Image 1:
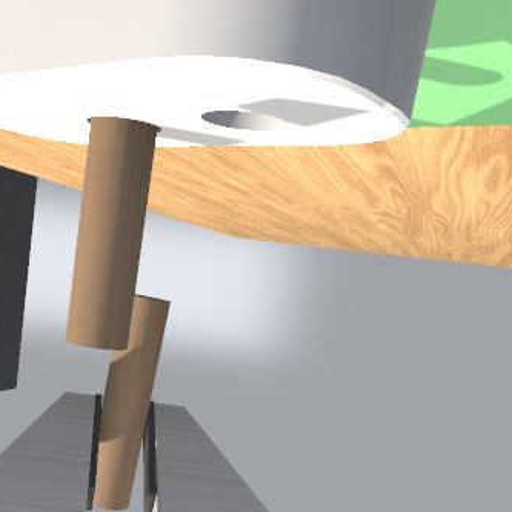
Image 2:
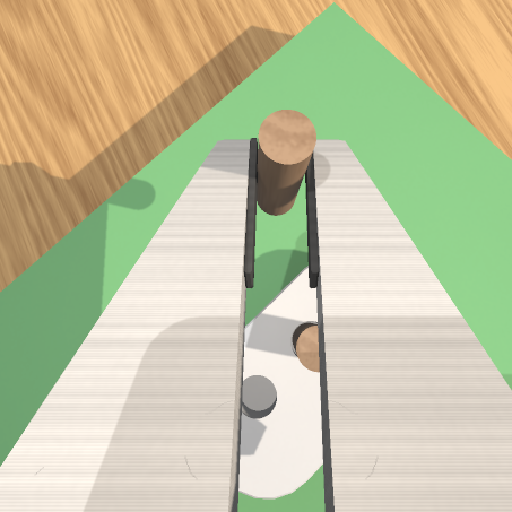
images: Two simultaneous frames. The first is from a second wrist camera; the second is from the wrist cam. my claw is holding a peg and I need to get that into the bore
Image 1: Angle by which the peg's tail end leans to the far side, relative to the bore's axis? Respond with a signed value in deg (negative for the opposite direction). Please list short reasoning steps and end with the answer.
Tip at (146, 297)
20 mm back along its center line: (119, 438)
If it were straight, that would be at (126, 439)
The difference has a component of 0.0 px to the far side
At about 1.71 px/mm, that's 0.0 / 1.71 = 0.0 mm
Its tail end leans asin(0.0 / 20) = 0° that way
=> 0
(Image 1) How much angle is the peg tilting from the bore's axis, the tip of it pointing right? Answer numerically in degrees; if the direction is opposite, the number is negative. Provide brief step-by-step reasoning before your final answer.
Tip at (146, 297)
20 mm back along its center line: (119, 438)
If it were straight, that would be at (126, 439)
The difference has a component of 7.8 px left
At about 7.05 px/mm, that's 7.8 / 7.05 = 1.1 mm
Its tail end leans asin(1.1 / 20) = 3° that way, so its tip points right
=> 3
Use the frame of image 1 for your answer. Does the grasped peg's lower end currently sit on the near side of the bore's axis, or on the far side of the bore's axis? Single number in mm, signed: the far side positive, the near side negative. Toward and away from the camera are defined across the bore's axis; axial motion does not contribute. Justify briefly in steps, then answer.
Tip at (146, 297), bore at (243, 121)
Gap along the axis ≈ 17.0 mm
Pushed straight in, it lands at (165, 165)
Its miss has a component of 50.7 px to the far side
Scale that way ≈ 1.55 px/mm
Offset = 50.7 / 1.55 = 32.7 mm
=> 32.7
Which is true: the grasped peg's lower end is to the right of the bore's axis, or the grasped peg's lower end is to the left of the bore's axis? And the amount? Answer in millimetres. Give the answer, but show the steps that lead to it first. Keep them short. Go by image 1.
Tip at (146, 297), bore at (243, 121)
Gap along the axis ≈ 17.0 mm
Pushed straight in, it lands at (165, 165)
Its miss has a component of 68.0 px left
Scale that way ≈ 9.36 px/mm
Offset = 68.0 / 9.36 = 7.3 mm
=> 7.3 mm left
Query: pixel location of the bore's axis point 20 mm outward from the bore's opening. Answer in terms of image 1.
(205, 354)
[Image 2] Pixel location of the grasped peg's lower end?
(275, 196)
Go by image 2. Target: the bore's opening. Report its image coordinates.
(256, 396)
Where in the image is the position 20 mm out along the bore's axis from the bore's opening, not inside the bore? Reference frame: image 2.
(250, 417)
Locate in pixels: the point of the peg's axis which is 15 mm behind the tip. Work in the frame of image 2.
(280, 171)
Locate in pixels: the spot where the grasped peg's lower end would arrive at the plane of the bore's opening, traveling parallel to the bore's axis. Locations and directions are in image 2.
(276, 215)
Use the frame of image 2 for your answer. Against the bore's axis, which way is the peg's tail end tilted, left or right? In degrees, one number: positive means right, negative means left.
3
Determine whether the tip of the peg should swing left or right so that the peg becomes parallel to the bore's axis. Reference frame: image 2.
Right
